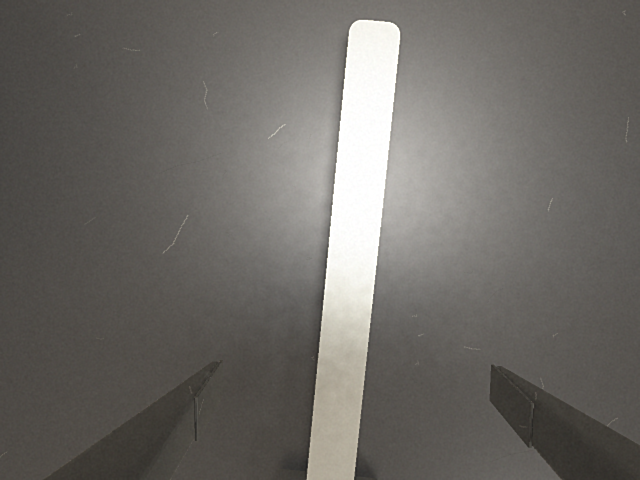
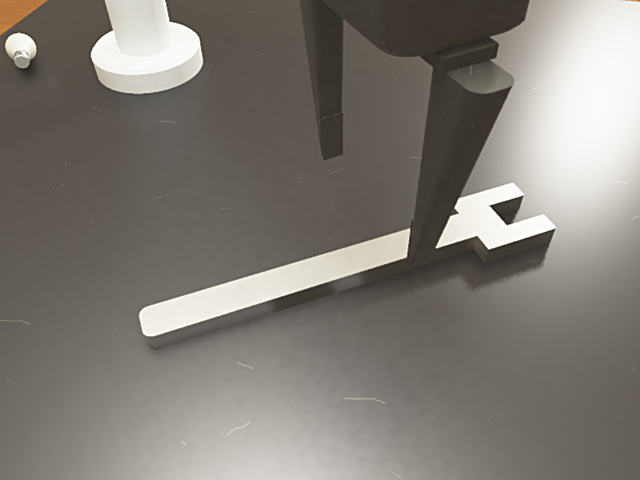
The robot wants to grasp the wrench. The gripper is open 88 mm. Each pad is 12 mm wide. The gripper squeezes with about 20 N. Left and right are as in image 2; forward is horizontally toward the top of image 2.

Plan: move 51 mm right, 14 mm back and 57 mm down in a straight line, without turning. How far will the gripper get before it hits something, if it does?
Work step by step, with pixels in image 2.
Path of the gripper's tip: (371, 203) to (457, 292)
Height above the table: 48 mm to -10 mm
After 65 mm, a finger hits the table at (393, 232).
Answer: About 65 mm
